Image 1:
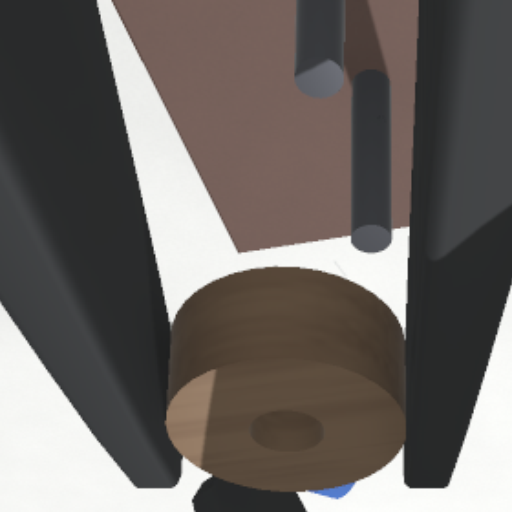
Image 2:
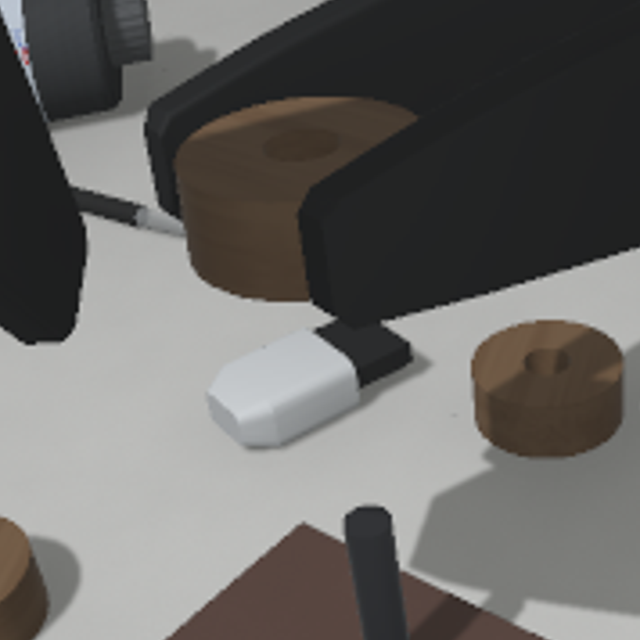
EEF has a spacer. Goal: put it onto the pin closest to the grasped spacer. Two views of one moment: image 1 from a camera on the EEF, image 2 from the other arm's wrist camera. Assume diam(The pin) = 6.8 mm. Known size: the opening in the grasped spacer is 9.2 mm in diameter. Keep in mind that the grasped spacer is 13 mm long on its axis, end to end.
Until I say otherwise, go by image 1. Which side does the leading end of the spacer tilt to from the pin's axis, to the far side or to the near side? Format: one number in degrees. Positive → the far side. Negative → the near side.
2
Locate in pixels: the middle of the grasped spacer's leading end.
(288, 345)
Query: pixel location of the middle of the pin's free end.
(319, 78)
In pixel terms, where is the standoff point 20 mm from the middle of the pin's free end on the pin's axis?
(317, 199)
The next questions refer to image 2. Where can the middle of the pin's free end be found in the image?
(367, 521)
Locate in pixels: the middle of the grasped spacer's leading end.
(311, 240)
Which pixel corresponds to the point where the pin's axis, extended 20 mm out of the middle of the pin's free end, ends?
(348, 402)
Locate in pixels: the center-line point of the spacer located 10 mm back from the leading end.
(303, 164)
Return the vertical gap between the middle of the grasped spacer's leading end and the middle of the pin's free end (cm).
4.2
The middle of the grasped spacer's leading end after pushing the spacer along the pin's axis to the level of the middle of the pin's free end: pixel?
(353, 509)
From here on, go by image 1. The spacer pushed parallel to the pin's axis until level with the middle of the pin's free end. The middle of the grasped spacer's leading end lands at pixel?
(295, 77)
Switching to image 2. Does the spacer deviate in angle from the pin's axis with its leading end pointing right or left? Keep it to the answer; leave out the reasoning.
Left
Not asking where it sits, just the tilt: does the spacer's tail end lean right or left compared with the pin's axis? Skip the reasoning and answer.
Right
